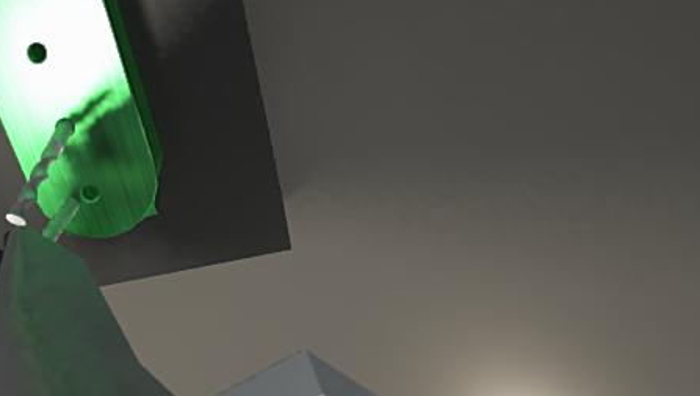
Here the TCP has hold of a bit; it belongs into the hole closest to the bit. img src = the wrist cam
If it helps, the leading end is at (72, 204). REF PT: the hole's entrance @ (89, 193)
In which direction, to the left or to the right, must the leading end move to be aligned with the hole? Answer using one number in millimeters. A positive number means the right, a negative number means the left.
+3.2
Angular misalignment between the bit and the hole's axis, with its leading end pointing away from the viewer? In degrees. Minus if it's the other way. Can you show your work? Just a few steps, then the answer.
If it were straight, the bit would be seen about 30° from end-on
It's seen about 26° from end-on
Its tail end leans 30 - 26 = 4° toward the viewer, so its leading end points away from the viewer
Answer: +4
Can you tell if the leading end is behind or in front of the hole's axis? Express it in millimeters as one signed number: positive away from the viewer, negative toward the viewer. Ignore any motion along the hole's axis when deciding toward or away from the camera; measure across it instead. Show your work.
Leading end at (72, 204), hole at (89, 193)
Gap along the axis ≈ 1.4 mm
Pushed straight in, it lands at (73, 202)
Its miss has a component of 13.7 px away from the viewer
Scale that way ≈ 3.53 px/mm
Offset = 13.7 / 3.53 = 3.9 mm
Answer: +3.9
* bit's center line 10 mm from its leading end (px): (61, 219)
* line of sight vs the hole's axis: 28°
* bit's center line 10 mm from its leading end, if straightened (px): (64, 224)
